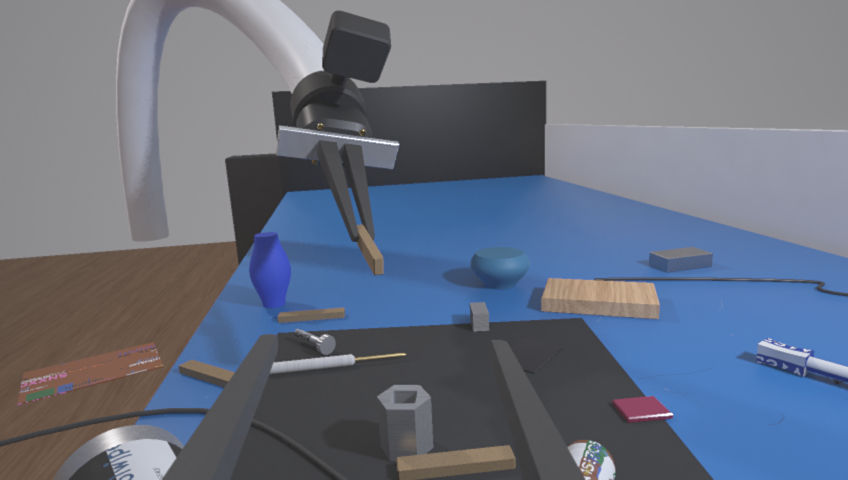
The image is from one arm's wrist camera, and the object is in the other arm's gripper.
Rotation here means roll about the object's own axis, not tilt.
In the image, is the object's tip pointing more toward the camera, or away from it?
Toward
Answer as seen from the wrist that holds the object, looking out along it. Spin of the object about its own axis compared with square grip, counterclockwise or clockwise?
Clockwise
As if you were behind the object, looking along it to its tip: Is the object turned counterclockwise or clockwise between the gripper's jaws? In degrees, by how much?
Clockwise, 10°
